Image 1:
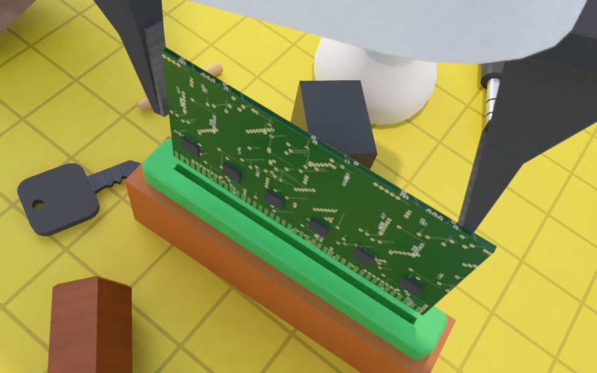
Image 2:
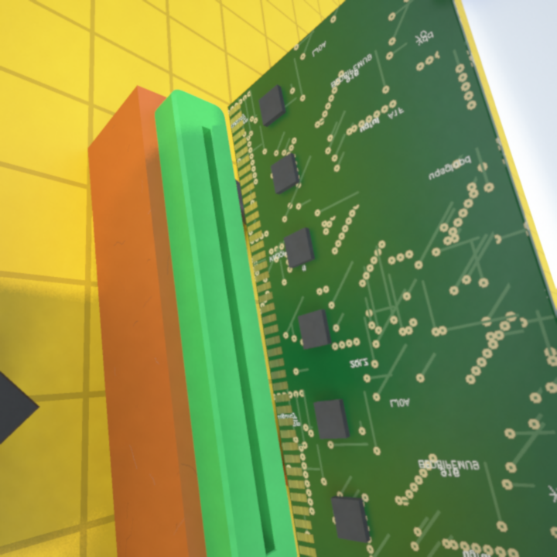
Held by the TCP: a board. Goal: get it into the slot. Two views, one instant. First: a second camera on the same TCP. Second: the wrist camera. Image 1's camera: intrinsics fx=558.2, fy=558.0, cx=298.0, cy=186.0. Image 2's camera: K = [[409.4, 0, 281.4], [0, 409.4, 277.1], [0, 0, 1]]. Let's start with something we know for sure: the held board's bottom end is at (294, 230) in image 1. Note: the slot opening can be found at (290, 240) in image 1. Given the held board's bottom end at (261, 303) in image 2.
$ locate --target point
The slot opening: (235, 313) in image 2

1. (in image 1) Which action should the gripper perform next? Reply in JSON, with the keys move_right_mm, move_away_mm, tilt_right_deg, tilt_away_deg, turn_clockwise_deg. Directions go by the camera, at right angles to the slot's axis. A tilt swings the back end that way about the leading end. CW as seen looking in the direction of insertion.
{"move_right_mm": 0.0, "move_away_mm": 0.2, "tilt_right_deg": 1, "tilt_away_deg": 0, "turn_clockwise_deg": 0}
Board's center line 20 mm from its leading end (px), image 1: (303, 197)
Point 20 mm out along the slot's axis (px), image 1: (300, 211)
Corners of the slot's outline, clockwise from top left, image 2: (203, 130), (211, 133), (274, 540), (265, 546)
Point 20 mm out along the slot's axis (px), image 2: (309, 285)
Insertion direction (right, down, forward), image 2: [-0.70, 0.29, 0.65]
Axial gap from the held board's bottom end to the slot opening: 7.7 mm
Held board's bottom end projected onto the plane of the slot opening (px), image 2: (235, 313)
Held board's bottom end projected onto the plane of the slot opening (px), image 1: (290, 241)
